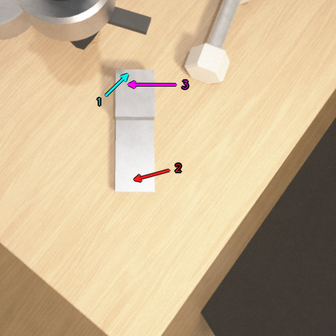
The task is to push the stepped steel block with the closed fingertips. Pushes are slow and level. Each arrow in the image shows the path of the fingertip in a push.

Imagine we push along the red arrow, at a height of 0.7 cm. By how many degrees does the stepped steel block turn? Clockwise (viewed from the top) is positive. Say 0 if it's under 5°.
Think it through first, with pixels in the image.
The push goes from (168, 170) to (134, 179).
In the image, it goes mostly left.
The center of mass is at (134, 121).
The push's line passes below the center of mass.
Pushing left, below the center of mass, turns it clockwise.
Answer: 18
